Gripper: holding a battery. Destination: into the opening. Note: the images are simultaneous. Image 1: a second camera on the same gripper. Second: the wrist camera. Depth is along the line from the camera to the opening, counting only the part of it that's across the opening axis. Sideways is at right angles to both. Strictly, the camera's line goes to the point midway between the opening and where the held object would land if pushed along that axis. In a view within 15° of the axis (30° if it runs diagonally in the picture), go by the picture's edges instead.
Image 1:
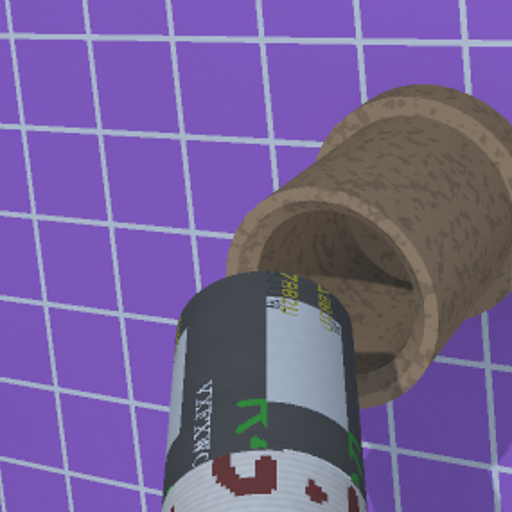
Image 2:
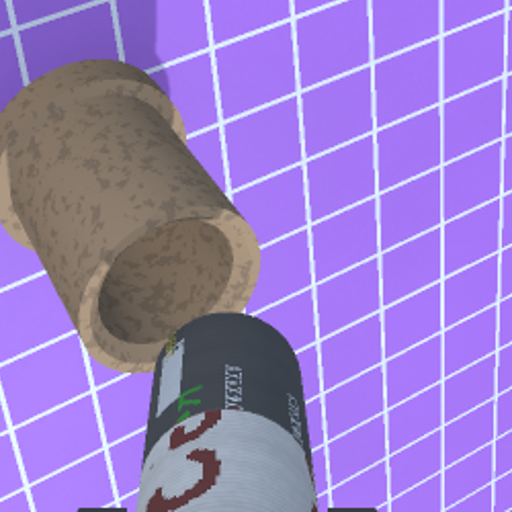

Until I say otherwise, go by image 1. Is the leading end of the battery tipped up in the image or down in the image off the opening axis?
up
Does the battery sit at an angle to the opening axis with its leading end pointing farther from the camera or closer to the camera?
farther
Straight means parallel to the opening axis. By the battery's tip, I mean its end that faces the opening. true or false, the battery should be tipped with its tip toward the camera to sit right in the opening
true
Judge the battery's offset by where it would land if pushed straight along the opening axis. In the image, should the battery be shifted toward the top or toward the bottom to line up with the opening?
Toward the bottom
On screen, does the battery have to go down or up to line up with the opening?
Down
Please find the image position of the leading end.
(264, 333)
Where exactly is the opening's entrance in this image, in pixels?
(327, 299)
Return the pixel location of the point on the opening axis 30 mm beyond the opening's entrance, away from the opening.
(145, 477)
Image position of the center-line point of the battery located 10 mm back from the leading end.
(264, 434)
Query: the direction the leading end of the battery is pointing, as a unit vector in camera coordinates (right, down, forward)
[0.00, -0.50, 0.87]
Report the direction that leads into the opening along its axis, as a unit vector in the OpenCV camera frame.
[0.46, -0.18, 0.87]
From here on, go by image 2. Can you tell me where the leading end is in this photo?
(227, 380)
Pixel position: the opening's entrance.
(173, 291)
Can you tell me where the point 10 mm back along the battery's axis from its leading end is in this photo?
(227, 440)
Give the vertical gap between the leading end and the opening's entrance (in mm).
11.4
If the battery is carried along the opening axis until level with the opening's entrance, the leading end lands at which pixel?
(177, 303)
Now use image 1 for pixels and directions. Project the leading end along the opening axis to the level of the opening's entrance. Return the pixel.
(323, 278)
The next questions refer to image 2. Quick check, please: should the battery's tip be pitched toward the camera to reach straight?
Yes
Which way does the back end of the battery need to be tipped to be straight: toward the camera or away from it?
The back end needs to be tipped away from the camera.
